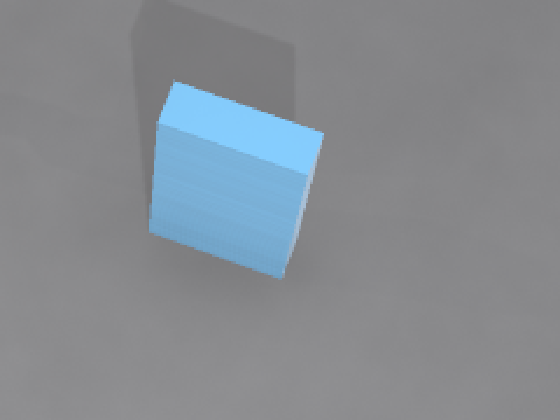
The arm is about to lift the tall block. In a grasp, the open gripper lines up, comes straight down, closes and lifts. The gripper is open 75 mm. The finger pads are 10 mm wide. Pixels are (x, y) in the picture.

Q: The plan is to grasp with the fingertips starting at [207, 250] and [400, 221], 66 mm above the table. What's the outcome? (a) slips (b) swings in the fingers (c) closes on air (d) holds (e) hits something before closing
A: c
